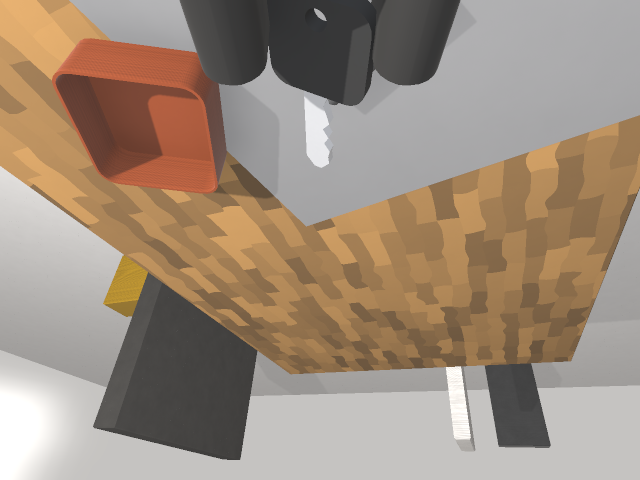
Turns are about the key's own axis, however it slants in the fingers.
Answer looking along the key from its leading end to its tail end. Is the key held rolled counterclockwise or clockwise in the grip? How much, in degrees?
25.8° counterclockwise
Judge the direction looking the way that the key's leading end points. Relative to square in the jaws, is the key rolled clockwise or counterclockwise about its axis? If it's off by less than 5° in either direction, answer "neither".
Clockwise
